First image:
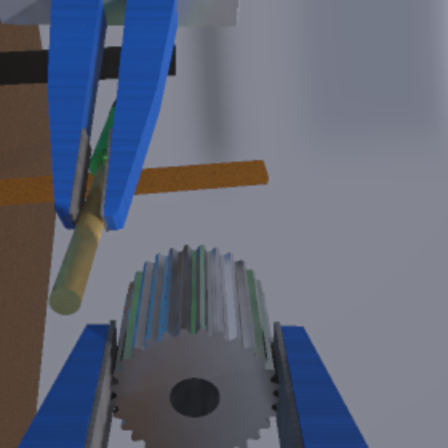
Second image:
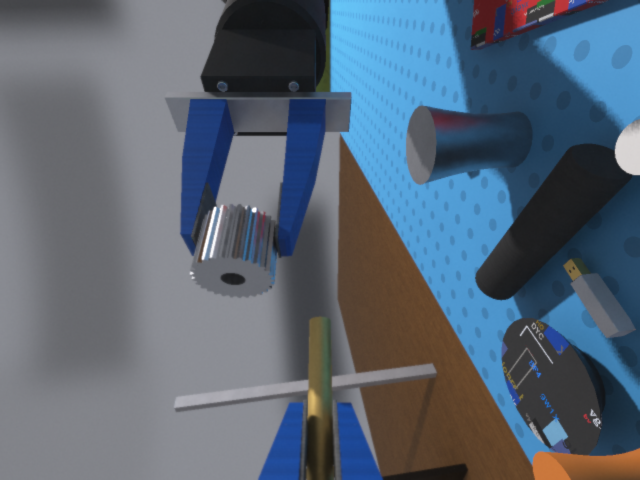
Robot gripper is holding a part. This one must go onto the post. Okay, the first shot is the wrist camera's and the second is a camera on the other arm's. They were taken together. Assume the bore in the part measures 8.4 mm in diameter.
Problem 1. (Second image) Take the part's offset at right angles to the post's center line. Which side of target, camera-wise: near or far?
Near.
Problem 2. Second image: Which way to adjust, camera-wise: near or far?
Far.
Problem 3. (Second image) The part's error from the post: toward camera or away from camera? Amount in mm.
Toward camera, 5.1 mm.
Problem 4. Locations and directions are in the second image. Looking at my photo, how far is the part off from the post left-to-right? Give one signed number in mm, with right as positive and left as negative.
-30.6 mm
